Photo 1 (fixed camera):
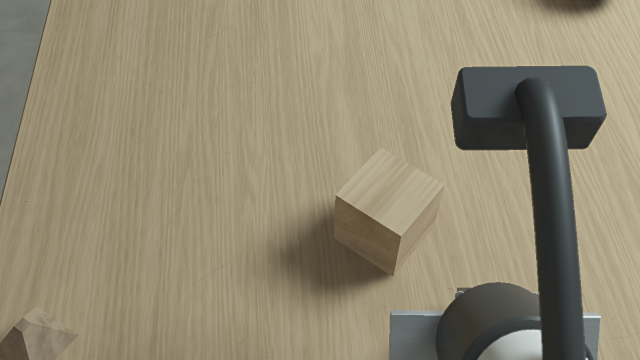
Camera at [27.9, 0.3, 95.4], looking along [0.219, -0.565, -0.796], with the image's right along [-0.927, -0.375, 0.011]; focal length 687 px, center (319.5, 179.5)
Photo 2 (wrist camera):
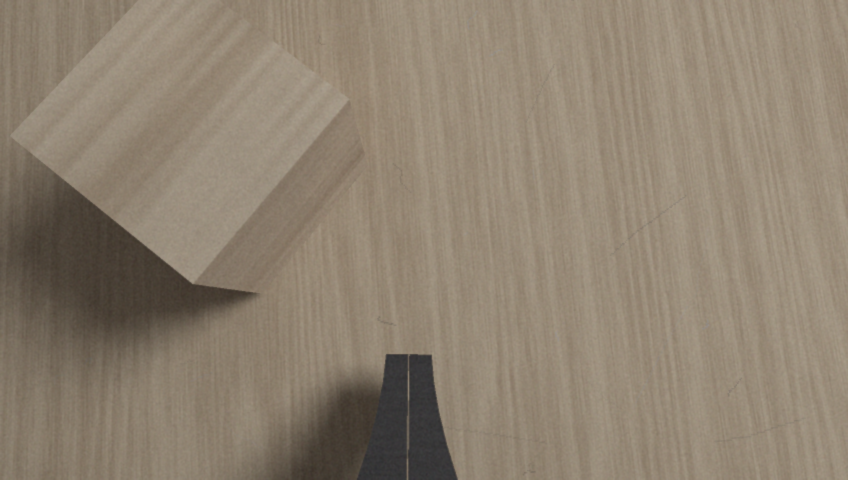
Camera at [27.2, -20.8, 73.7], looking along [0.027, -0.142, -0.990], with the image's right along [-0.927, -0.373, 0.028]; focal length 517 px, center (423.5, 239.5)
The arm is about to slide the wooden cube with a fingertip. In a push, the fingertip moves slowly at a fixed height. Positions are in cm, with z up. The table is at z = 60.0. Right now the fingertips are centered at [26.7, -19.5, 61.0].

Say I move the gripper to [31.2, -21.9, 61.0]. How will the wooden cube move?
It slides along with almost no turn.
